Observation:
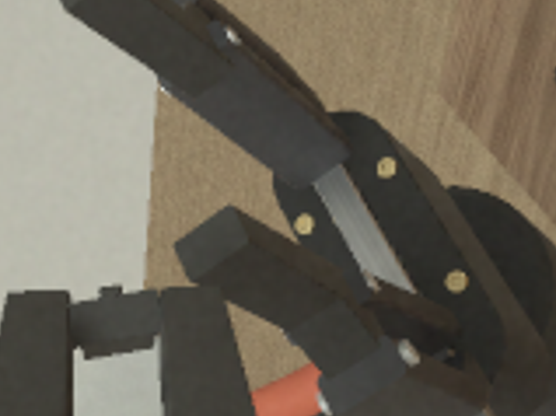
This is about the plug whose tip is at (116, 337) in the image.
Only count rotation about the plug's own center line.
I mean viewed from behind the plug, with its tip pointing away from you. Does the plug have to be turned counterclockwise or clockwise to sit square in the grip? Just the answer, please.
Clockwise
